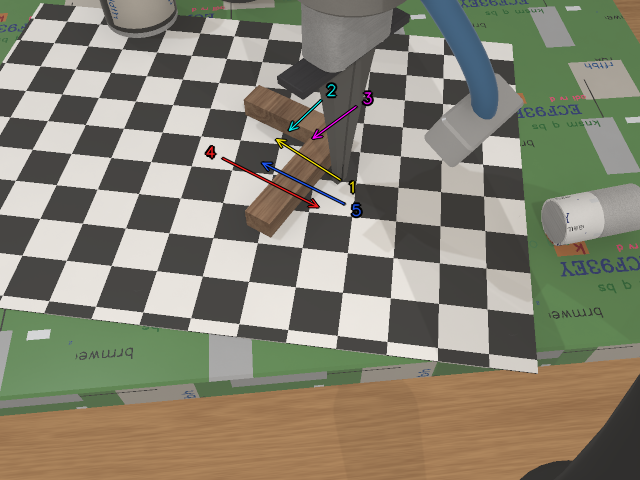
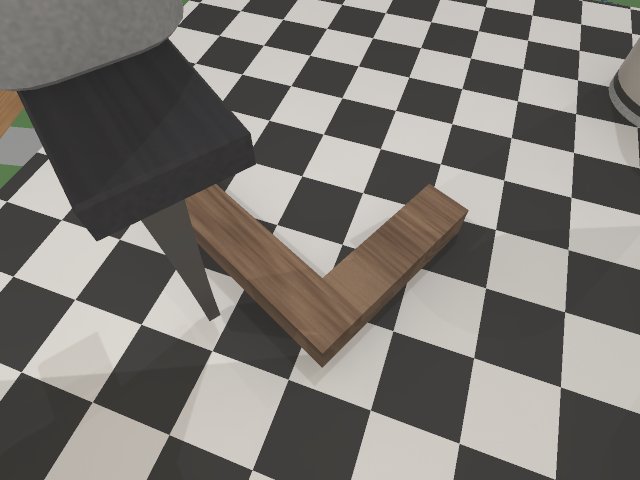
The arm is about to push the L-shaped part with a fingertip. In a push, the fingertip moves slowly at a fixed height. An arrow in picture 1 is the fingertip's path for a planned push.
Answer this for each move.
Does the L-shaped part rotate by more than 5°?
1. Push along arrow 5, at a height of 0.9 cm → Yes
